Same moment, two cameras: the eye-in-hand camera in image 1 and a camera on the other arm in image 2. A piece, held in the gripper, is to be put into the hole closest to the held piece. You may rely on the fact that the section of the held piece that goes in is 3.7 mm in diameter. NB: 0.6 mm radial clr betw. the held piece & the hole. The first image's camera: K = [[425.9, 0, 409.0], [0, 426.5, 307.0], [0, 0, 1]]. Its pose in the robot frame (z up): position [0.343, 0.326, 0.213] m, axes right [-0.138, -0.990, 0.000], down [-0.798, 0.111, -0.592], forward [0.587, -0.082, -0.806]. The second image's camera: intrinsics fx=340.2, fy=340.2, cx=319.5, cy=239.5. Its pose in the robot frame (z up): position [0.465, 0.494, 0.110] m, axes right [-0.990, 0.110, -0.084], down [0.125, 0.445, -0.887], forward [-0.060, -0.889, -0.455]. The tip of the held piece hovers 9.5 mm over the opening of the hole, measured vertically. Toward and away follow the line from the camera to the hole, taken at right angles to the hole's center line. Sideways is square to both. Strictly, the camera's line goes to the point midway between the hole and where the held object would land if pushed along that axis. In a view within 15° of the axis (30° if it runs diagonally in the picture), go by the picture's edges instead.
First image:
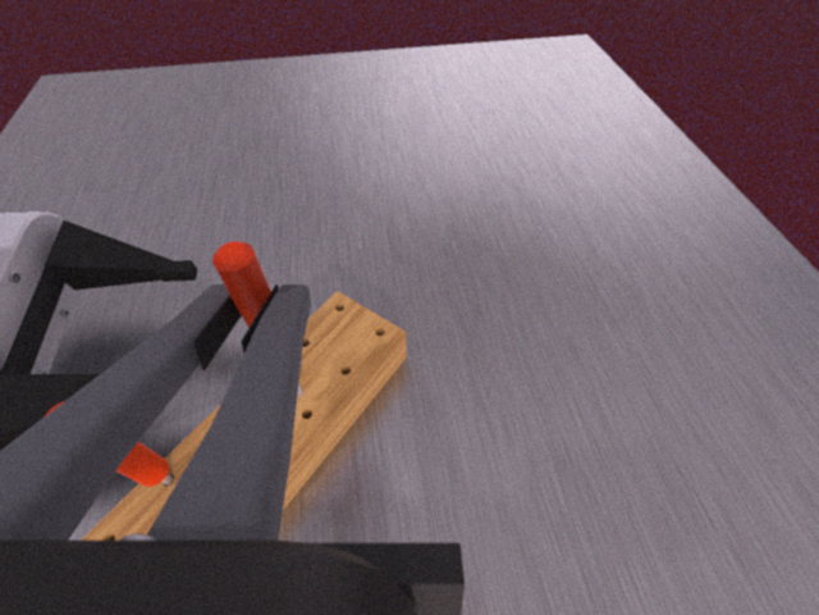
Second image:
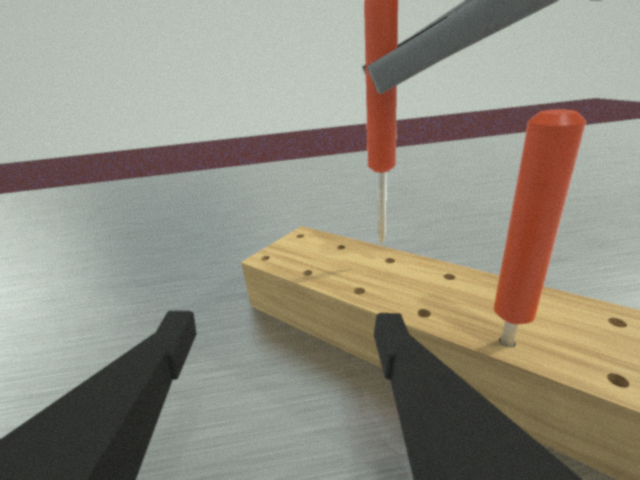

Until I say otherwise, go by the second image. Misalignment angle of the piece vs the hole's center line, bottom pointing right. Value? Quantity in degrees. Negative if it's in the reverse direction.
0
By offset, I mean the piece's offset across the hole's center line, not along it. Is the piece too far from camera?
No
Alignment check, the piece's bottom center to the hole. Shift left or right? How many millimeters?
3.5 mm right
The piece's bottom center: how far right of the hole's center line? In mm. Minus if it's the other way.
-3.5
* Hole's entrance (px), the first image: (307, 414)
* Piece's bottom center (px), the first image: (301, 397)
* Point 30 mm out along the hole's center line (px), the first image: (292, 384)
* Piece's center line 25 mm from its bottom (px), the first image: (288, 370)
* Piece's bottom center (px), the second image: (381, 244)
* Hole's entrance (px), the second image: (389, 260)
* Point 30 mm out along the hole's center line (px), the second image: (390, 199)
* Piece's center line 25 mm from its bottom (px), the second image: (381, 191)
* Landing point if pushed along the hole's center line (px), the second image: (381, 262)
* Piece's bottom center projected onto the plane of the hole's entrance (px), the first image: (305, 406)
